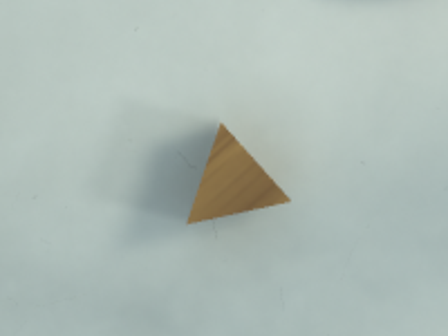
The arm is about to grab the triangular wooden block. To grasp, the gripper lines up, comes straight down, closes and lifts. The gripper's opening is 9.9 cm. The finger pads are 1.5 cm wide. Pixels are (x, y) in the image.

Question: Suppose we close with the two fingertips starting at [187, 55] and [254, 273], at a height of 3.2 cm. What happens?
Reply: A finger catches its edge, and pushes it aside.
